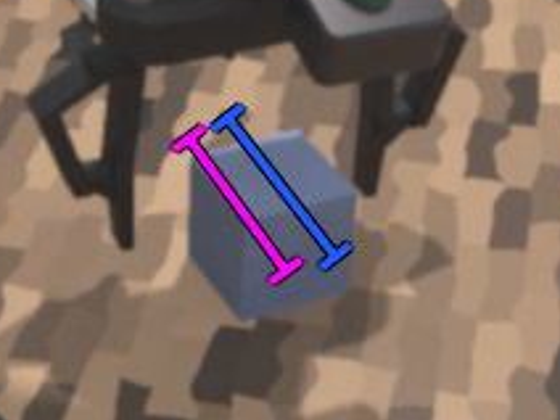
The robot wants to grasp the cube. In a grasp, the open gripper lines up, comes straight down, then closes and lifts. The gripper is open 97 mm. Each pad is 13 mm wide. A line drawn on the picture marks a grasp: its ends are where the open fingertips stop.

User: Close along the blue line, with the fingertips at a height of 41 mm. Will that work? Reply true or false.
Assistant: true
